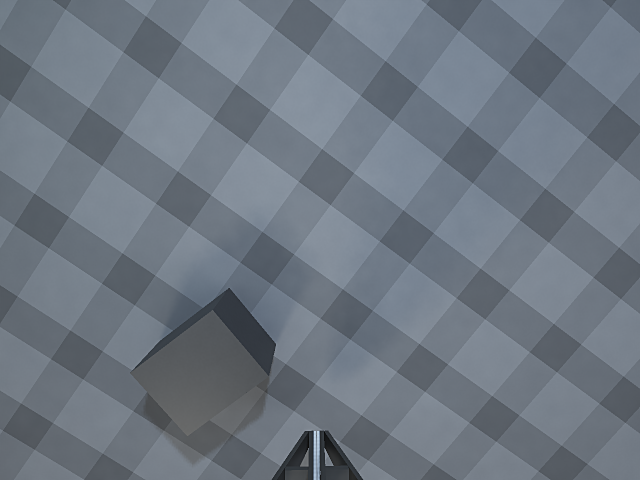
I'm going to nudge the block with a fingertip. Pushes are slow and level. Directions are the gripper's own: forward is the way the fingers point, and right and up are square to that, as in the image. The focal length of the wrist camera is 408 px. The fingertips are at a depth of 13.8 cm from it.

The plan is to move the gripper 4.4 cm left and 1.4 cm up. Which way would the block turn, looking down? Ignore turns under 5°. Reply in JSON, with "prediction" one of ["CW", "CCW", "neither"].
{"prediction": "CW"}

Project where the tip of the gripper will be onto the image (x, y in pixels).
(183, 403)

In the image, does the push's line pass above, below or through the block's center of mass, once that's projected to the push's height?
Below it

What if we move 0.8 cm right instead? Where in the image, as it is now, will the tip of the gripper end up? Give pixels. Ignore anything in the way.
(341, 438)
